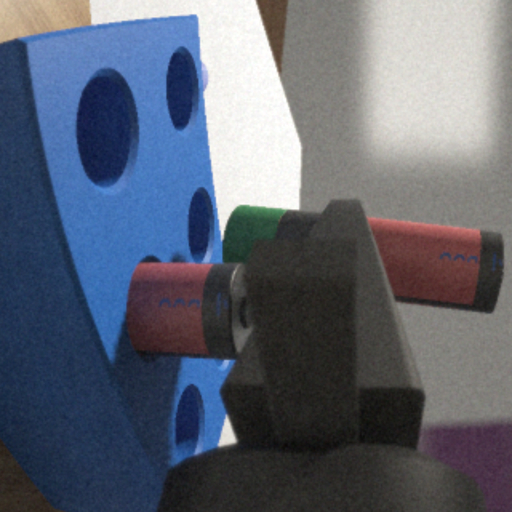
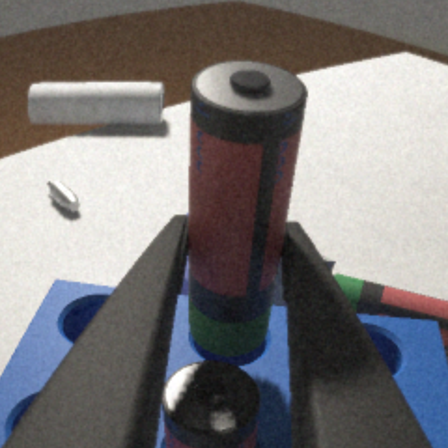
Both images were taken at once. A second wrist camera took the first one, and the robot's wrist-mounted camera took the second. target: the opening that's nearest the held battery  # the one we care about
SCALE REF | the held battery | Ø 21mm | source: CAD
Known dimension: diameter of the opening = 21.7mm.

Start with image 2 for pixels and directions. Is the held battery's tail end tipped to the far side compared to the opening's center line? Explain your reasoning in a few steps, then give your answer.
Tip at (228, 324)
50 mm back along its center line: (241, 172)
If it were straight, that would be at (238, 150)
The difference has a component of 18.8 px to the near side
At about 2.08 px/mm, that's 18.8 / 2.08 = 9.0 mm
Its tail end leans asin(9.0 / 50) = 10° that way, so its tip points to the far side
=> no
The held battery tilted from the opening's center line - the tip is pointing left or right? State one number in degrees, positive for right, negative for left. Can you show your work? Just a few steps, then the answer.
Tip at (228, 324)
50 mm back along its center line: (241, 172)
If it were straight, that would be at (238, 150)
The difference has a component of 4.3 px right
At about 4.84 px/mm, that's 4.3 / 4.84 = 0.9 mm
Its tail end leans asin(0.9 / 50) = 1° that way, so its tip points left
=> -1
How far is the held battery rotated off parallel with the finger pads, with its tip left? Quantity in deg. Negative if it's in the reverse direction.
1
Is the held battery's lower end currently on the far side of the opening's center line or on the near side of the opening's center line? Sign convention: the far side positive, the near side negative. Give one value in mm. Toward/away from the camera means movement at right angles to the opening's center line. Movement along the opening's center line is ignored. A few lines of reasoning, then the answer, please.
Image 2: tip at (228, 324), opening at (230, 336)
Image 1: tip at (237, 242), opening at (202, 227)
Let g be the gap along the axis, d the offset away from image 2's camera, and s the offset to the right in image 2
s ≈ -0.6 mm
In image 2 it looks 3.3 mm out along the axis: 0.72 g + 0.7 d = 3.3
In image 1 it looks 9.8 mm out along the axis: 0.94 g + 0.29 d + 0.17 s = 9.8
Solving: g = 13.3 mm, d = -9.0 mm
=> -9.0
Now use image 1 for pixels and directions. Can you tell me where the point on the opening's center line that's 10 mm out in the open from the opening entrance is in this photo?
(233, 227)
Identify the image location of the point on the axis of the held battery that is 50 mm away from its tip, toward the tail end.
(419, 264)
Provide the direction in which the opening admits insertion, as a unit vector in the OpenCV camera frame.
[-1.00, 0.00, -0.01]
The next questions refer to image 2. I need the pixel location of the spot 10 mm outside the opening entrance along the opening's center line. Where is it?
(231, 311)
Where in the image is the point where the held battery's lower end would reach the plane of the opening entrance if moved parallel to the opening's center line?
(226, 358)
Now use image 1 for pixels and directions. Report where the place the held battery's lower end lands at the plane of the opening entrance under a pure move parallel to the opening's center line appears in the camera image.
(193, 242)
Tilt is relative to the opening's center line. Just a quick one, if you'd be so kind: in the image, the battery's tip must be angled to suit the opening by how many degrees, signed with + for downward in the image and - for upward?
+6°
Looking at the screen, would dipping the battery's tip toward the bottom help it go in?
Yes
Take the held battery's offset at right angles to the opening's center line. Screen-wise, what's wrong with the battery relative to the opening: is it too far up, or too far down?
It's too far down on the screen.
